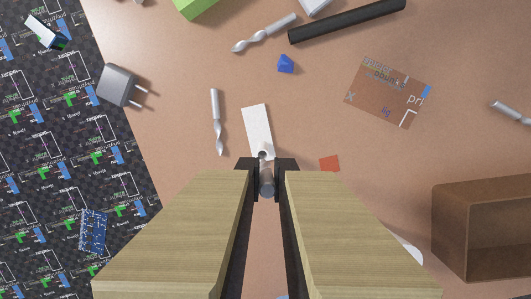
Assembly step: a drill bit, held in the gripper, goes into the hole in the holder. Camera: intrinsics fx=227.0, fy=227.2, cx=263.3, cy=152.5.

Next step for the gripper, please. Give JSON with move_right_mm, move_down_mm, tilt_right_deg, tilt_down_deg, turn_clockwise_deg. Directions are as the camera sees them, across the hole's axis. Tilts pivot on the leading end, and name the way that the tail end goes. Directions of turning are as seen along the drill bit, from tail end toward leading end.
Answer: {"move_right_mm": -3.2, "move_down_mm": -0.1, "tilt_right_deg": -2, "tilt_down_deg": 4, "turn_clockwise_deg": 0}
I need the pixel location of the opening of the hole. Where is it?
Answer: (262, 155)
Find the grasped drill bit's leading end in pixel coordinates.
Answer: (265, 163)
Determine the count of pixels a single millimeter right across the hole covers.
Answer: 1.0
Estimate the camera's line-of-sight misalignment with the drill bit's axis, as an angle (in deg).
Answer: 11°
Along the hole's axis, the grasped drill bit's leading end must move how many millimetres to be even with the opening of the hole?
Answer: Unclear from nearly end-on: about 26 to 50 mm. A look from the side would help.
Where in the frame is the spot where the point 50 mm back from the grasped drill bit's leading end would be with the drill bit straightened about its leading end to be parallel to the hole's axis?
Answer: (264, 182)
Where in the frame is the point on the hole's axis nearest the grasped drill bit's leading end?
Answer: (261, 163)
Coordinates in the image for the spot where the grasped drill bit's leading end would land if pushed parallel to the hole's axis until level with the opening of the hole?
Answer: (265, 155)
